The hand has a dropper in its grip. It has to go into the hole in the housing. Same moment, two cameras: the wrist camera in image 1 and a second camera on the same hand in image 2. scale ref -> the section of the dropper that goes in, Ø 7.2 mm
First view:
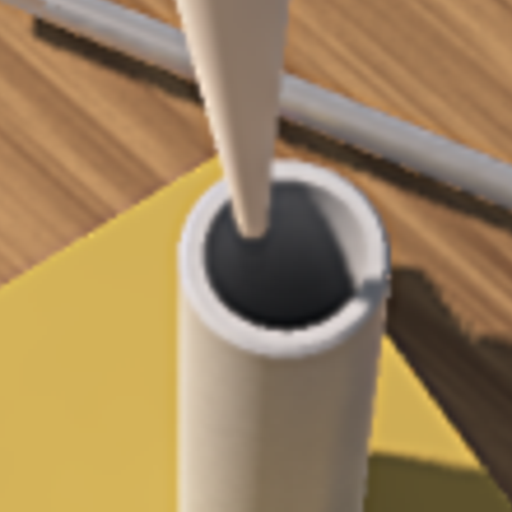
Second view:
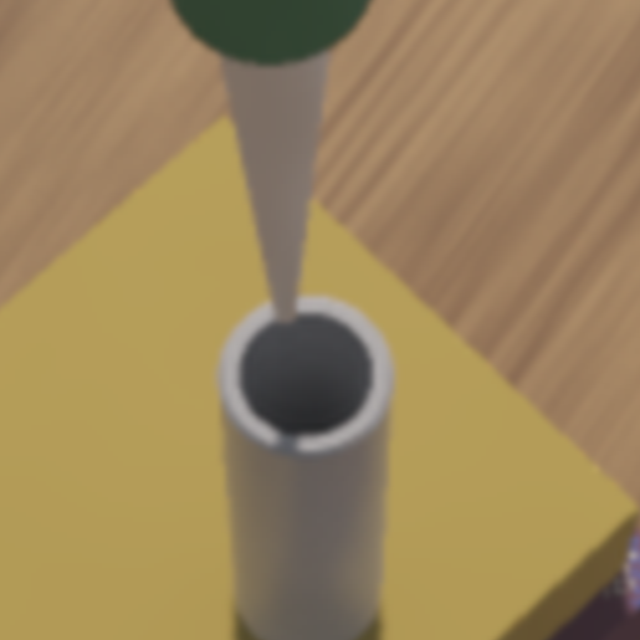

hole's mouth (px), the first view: (285, 254)
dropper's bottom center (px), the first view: (253, 225)
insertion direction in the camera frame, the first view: [0.00, 0.29, 0.96]
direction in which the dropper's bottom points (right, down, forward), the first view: [0.05, 0.29, 0.96]
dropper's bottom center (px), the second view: (285, 313)
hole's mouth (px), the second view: (305, 374)
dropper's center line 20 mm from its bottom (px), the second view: (278, 159)
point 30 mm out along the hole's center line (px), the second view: (304, 169)
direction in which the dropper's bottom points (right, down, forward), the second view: [0.02, 0.35, 0.94]
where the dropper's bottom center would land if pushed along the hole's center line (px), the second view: (285, 351)
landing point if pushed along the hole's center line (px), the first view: (251, 271)
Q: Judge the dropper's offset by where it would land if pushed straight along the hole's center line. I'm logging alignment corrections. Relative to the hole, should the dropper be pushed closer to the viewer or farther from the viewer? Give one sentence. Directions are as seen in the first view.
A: It should be pushed farther from the viewer.
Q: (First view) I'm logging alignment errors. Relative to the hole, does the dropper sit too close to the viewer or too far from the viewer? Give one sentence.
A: It sits too close to the viewer.
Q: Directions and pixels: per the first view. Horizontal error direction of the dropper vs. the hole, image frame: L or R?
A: L
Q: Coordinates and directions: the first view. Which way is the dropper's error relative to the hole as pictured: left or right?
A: Left
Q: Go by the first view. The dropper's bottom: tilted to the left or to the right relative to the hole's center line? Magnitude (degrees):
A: 3° right
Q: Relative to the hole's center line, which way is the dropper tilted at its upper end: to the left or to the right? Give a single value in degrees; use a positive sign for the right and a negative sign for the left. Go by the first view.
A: -3
